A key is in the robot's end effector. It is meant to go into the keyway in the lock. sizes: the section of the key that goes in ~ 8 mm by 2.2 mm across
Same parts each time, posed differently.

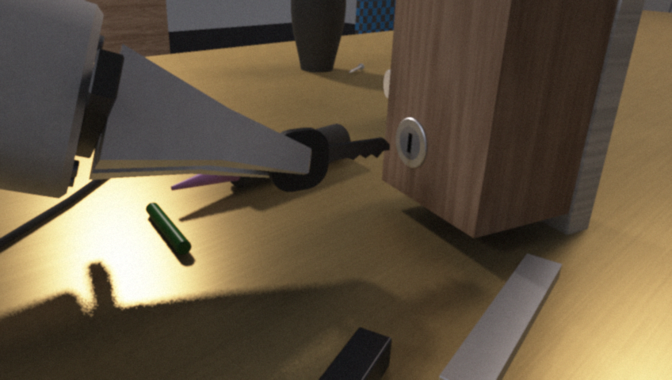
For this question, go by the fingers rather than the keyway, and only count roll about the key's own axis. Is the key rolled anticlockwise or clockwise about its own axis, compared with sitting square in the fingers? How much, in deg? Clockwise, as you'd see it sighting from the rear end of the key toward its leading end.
26 deg clockwise
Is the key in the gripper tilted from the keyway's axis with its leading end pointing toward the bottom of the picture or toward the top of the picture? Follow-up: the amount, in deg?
0 deg
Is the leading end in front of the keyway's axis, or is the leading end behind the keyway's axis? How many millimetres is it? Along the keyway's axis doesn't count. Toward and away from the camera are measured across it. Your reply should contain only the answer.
0.0 mm
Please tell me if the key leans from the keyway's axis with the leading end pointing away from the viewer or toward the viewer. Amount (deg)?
0 deg
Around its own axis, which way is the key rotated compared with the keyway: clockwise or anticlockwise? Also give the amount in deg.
0 deg
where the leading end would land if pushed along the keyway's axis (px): (409, 143)

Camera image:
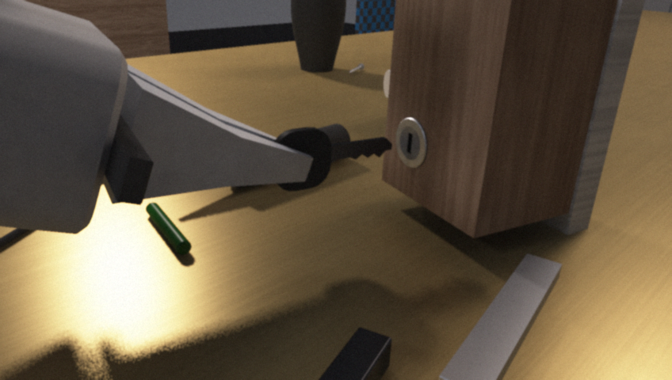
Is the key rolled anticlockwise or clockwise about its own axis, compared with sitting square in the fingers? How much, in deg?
0 deg
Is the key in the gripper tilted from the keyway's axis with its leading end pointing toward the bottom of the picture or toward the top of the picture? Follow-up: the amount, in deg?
0 deg
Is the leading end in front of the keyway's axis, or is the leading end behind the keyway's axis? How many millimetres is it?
0.1 mm behind
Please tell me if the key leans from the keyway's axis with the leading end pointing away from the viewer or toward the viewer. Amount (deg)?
0 deg
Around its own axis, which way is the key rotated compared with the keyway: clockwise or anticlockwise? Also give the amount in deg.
0 deg
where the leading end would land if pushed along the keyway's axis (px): (409, 143)

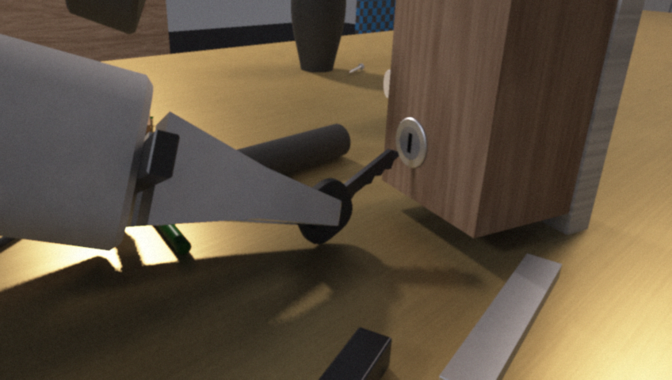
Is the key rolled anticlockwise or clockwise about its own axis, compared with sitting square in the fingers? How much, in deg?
27 deg clockwise
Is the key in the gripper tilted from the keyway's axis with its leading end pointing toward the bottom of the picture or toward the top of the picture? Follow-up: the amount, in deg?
26 deg up
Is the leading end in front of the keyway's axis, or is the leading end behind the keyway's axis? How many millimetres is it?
0.1 mm in front
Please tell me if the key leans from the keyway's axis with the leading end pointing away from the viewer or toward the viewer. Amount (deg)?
2 deg toward
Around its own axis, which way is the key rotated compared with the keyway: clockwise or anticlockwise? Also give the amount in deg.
2 deg clockwise
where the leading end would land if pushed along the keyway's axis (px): (411, 150)

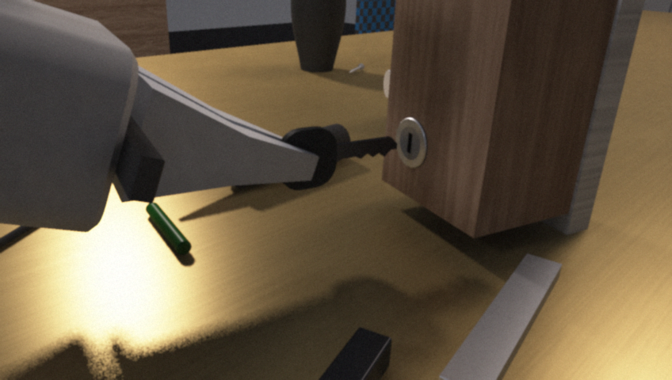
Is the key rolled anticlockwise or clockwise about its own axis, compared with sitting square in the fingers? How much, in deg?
0 deg
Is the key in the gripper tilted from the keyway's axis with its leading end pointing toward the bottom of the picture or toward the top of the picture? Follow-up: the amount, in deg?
0 deg
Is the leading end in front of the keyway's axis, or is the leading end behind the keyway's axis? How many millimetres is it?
0.0 mm
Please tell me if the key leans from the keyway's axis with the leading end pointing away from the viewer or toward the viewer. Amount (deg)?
0 deg
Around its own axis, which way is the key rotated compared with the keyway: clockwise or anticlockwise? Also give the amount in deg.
0 deg
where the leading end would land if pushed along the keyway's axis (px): (409, 143)

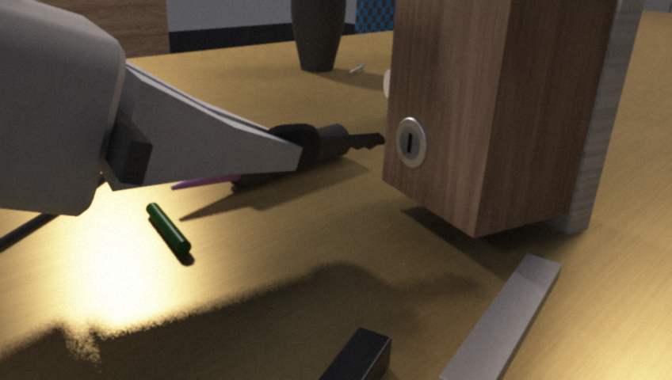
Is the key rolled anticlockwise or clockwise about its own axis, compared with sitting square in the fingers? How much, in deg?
29 deg clockwise
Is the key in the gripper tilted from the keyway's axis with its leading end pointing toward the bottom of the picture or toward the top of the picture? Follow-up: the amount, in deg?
3 deg down
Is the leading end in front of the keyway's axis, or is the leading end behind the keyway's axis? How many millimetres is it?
3.6 mm behind
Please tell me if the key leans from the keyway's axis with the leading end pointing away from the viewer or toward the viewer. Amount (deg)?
9 deg toward
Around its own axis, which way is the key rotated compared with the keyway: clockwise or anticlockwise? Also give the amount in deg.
29 deg clockwise
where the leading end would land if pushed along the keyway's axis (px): (403, 137)

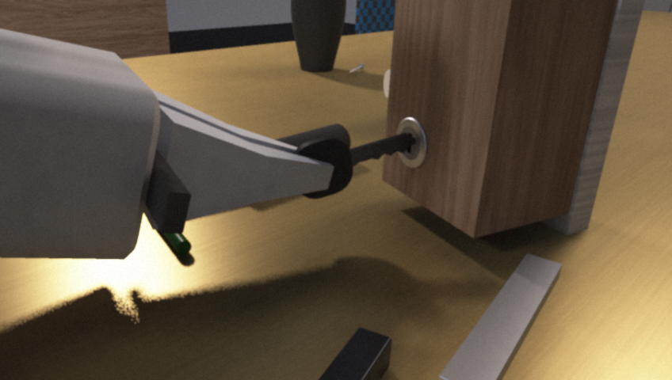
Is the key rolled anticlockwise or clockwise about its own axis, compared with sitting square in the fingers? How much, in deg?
1 deg anticlockwise
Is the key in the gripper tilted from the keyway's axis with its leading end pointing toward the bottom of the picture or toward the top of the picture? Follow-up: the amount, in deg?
8 deg up
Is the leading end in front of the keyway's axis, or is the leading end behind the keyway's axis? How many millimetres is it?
4.2 mm in front
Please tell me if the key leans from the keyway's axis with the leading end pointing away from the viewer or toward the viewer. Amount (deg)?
13 deg toward
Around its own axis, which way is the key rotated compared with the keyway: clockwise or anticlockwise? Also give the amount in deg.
0 deg
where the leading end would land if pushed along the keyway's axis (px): (415, 140)

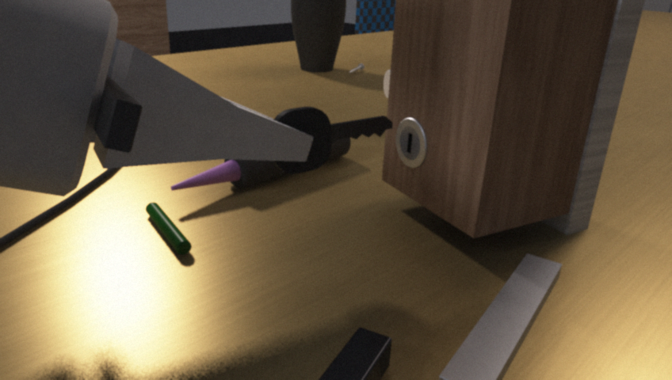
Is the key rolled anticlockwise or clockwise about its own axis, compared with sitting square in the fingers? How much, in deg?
0 deg
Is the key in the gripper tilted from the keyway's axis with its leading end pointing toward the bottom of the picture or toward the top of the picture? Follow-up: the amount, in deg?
2 deg up
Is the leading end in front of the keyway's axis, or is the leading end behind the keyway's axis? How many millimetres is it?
3.6 mm in front
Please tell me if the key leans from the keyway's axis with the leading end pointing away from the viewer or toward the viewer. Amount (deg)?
1 deg away
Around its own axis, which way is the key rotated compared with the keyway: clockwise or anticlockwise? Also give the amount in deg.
4 deg anticlockwise
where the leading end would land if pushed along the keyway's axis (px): (412, 122)

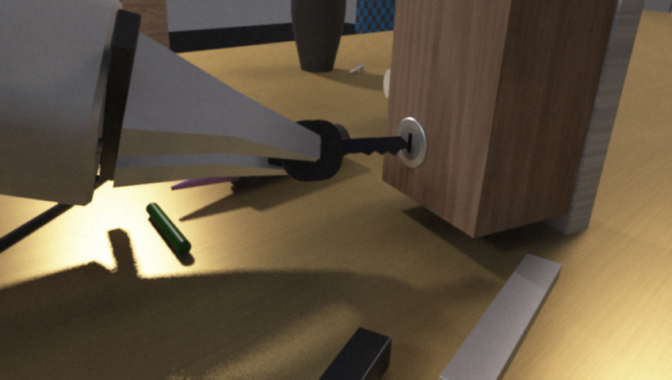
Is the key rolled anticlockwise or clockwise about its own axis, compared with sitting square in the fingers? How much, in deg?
24 deg clockwise
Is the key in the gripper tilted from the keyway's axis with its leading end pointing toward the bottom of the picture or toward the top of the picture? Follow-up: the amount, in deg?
5 deg down
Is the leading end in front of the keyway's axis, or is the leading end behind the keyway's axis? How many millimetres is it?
2.0 mm in front
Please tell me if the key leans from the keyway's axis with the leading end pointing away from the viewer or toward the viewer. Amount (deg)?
10 deg toward
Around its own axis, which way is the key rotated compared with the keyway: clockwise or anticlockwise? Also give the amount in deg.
16 deg anticlockwise
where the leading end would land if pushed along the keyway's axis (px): (412, 144)
